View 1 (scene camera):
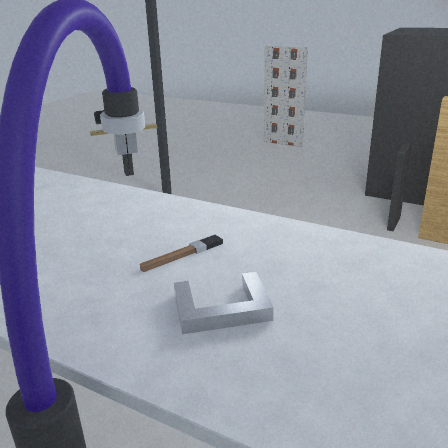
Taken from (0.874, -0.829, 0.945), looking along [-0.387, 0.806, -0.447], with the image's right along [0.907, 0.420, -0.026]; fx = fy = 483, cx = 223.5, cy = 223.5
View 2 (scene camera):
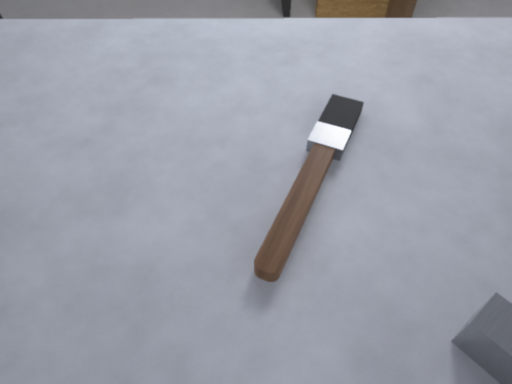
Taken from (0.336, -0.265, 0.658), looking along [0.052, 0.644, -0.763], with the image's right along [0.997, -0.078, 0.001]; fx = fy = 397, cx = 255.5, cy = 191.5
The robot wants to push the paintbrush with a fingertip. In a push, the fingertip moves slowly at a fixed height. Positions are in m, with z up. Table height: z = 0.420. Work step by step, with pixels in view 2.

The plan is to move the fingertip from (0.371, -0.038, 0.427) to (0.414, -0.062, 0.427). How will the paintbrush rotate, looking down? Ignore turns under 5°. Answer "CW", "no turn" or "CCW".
Center of mass: (317, 162)
Path: (275, 160) to (333, 179)
Looking along the push, its line passes 0.013 m right of the center of mass.
Pushing on the right turns it counterclockwise.
Answer: CCW
